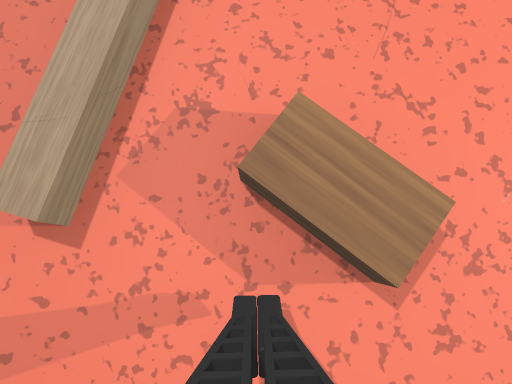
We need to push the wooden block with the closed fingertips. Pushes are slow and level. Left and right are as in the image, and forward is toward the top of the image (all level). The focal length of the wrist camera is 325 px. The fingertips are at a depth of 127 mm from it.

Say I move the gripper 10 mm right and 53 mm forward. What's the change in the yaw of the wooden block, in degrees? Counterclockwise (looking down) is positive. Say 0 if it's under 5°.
-26

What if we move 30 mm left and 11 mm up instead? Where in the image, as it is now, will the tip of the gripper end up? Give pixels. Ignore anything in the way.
[173, 312]

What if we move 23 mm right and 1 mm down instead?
[316, 306]

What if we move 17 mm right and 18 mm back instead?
[302, 357]
